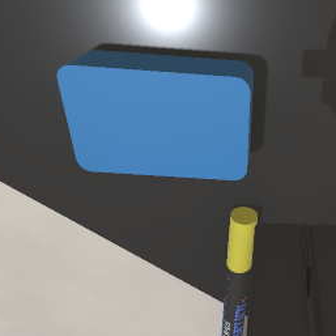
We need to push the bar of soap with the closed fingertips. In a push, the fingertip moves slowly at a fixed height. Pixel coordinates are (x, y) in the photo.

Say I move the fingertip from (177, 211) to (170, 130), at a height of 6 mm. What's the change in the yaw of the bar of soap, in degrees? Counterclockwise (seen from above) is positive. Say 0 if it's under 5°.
0
